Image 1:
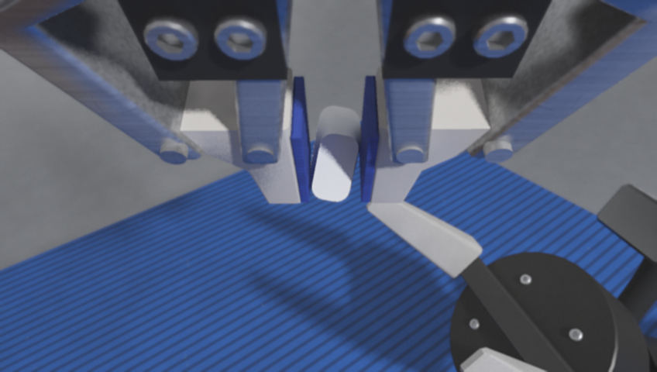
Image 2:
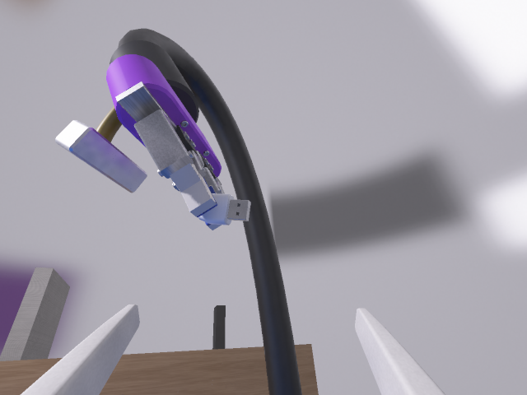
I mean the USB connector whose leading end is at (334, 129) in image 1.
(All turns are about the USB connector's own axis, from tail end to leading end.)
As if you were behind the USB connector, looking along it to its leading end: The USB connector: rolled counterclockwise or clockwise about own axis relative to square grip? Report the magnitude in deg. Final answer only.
11.3° clockwise
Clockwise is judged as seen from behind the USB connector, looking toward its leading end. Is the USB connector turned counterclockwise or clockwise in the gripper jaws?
Clockwise
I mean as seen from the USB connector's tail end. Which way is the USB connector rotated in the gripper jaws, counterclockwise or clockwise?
Clockwise
